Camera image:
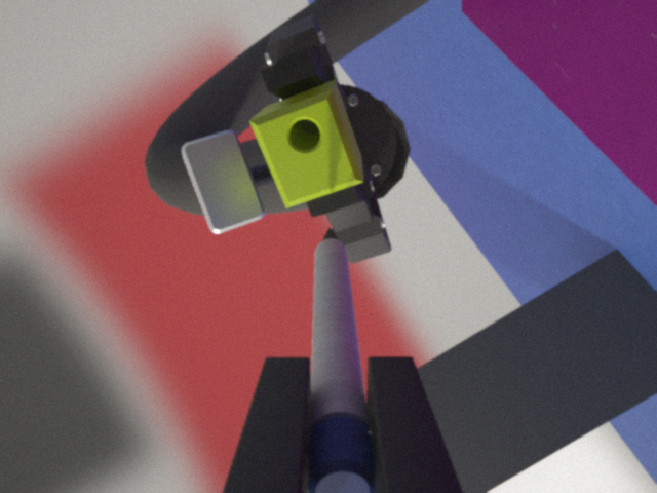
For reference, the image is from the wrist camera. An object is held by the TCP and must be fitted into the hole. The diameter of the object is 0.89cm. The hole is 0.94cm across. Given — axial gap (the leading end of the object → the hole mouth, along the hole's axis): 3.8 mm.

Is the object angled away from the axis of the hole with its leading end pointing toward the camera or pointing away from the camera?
Away

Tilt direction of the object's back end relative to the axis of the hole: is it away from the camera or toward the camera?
Toward

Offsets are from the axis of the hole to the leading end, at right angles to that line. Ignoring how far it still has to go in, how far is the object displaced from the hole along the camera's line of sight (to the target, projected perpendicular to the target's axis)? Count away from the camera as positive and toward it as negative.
+26 mm

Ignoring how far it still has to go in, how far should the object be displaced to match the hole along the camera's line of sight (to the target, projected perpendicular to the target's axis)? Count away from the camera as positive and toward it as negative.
-26 mm

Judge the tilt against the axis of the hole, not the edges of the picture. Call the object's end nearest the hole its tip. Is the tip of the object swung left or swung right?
It's swung left.

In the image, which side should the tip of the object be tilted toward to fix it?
Right
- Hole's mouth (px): [304, 135]
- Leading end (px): [329, 228]
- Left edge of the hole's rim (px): [289, 131]
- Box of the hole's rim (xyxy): [289, 119, 320, 150]
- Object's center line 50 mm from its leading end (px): [333, 307]
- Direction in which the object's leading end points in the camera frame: [-0.01, -0.38, 0.93]
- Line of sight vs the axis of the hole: 12 deg
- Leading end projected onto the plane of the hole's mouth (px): [330, 224]
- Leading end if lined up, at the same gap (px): [303, 137]
